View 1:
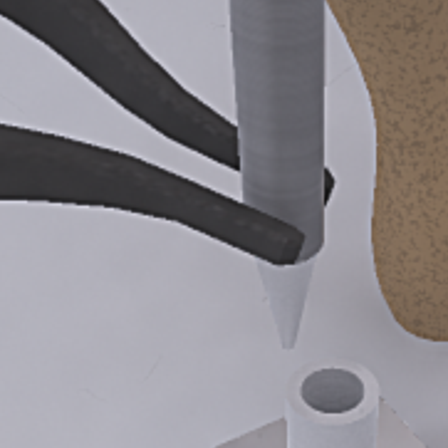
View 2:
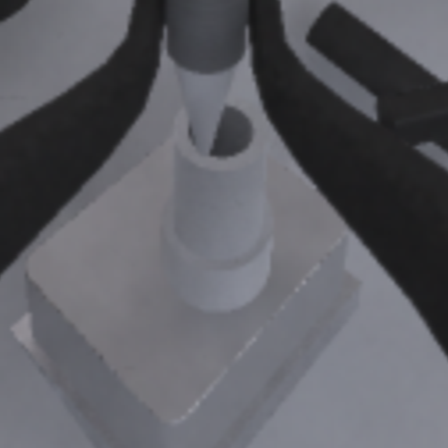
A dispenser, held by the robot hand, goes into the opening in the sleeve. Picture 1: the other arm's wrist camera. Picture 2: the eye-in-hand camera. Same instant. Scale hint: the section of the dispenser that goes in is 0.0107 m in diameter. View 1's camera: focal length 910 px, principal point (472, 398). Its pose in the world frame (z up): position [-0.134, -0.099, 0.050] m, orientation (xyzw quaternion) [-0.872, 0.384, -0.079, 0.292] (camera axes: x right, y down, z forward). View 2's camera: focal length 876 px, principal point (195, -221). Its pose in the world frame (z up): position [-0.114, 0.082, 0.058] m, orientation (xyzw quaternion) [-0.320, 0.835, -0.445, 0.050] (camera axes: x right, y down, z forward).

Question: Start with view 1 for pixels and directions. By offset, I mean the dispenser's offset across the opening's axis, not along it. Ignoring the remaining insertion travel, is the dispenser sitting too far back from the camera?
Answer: Yes.

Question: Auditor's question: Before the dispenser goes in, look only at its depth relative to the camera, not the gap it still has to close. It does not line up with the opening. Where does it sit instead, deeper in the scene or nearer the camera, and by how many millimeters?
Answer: Deeper in the scene, 5.7 mm
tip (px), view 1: (288, 345)
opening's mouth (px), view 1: (333, 390)
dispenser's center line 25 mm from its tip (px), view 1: (284, 231)
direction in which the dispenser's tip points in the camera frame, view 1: [-0.12, 0.69, 0.71]
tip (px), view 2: (203, 150)
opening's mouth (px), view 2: (221, 130)
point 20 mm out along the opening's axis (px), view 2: (224, 44)
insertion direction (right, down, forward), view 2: [-0.01, 0.89, 0.46]
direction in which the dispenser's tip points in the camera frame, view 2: [-0.01, 0.89, 0.46]
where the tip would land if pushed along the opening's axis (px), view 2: (202, 174)
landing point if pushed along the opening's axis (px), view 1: (289, 368)
